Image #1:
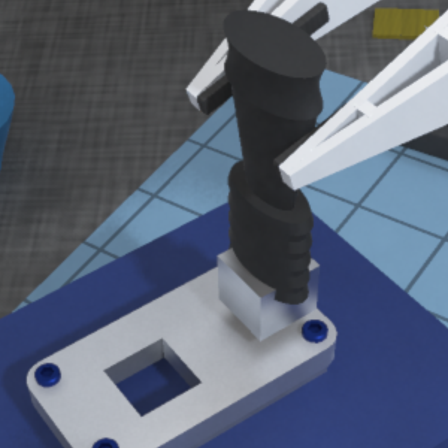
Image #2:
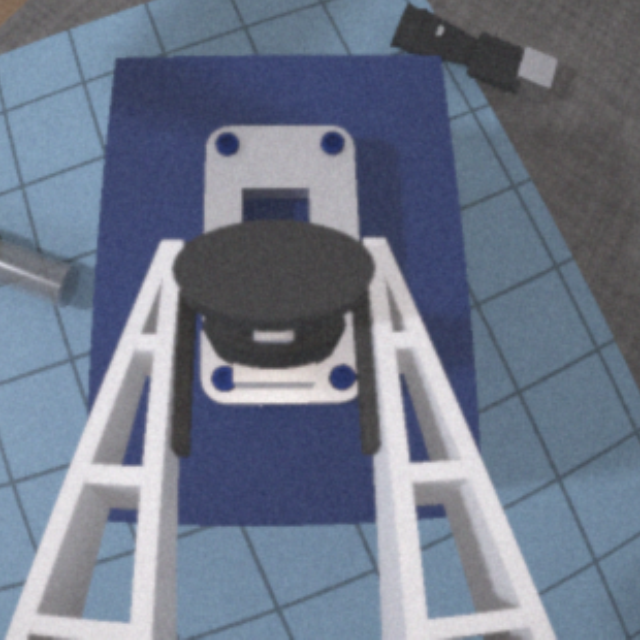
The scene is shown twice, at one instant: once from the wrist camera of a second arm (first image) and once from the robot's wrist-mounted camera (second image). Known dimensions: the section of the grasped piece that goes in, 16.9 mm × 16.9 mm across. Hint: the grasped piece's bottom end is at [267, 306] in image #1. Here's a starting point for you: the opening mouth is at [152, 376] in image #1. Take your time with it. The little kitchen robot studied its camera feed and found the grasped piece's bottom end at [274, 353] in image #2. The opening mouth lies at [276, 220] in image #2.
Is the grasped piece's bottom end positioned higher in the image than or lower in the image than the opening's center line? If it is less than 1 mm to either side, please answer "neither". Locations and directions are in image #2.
Lower
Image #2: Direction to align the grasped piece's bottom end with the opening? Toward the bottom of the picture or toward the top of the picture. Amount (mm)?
Up, 33.6 mm
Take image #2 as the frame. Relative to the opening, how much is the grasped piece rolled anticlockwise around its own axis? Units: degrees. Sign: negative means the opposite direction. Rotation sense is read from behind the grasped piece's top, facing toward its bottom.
0
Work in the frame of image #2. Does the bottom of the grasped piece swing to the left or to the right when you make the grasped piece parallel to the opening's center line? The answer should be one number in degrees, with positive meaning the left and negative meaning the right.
0
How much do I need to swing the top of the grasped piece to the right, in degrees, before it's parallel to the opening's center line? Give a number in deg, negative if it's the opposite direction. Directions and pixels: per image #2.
0
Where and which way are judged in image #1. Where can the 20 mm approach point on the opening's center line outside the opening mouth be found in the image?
[145, 321]
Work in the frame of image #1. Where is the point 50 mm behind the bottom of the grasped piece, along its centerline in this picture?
[270, 144]
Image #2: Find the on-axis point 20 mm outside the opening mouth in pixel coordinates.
[276, 190]
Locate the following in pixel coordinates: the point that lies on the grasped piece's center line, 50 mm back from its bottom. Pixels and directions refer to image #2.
[274, 307]
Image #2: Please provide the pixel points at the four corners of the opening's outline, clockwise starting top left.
[241, 188], [309, 187], [311, 253], [240, 253]
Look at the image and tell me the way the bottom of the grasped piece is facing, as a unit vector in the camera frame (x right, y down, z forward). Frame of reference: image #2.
[-0.02, 0.43, 0.90]
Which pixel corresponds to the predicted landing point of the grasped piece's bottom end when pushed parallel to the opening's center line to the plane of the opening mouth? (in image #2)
[274, 355]
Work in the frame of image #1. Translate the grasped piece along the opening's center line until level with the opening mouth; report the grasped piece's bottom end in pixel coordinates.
[266, 315]
